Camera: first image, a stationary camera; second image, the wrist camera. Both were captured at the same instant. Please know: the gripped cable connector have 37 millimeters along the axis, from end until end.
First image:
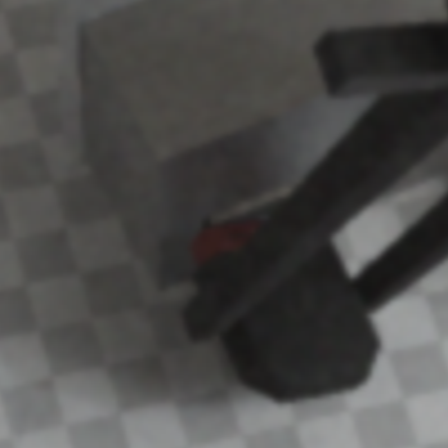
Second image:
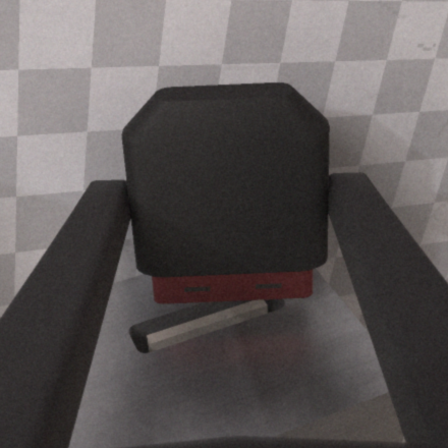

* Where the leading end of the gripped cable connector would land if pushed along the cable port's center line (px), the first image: (240, 214)
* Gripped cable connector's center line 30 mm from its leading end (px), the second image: (225, 131)
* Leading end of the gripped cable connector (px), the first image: (249, 230)
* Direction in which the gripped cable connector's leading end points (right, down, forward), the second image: [0.04, 0.89, 0.46]
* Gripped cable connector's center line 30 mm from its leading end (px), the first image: (310, 360)
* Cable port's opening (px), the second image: (208, 316)
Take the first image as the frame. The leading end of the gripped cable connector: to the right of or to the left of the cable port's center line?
Left
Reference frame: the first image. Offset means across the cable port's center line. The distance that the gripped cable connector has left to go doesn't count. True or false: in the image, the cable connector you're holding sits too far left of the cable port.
True
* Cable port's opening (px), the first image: (263, 204)
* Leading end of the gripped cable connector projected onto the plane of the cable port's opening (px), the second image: (233, 307)
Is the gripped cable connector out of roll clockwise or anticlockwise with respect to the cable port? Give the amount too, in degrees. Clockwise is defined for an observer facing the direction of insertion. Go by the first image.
Clockwise, 23°
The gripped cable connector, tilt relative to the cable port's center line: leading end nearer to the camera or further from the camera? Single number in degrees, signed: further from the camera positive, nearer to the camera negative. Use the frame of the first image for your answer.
-6
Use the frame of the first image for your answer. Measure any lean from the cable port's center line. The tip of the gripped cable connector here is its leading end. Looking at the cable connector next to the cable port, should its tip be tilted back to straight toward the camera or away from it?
Its tip should be tilted back away from the camera.
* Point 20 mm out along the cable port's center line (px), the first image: (309, 282)
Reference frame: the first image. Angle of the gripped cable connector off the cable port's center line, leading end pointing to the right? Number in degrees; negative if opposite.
5
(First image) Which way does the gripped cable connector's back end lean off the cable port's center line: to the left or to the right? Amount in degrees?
Left, 5°
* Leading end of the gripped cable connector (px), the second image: (233, 289)
